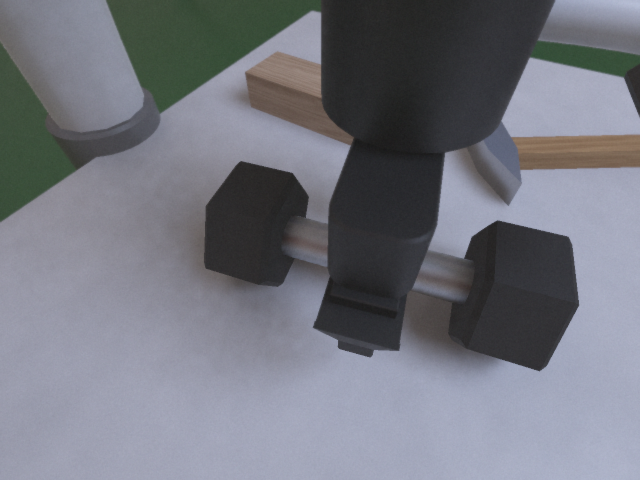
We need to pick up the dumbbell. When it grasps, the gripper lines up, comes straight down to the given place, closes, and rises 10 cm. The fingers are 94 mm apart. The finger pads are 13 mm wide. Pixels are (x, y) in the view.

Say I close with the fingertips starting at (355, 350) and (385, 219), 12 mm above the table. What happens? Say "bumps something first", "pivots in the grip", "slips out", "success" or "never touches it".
success
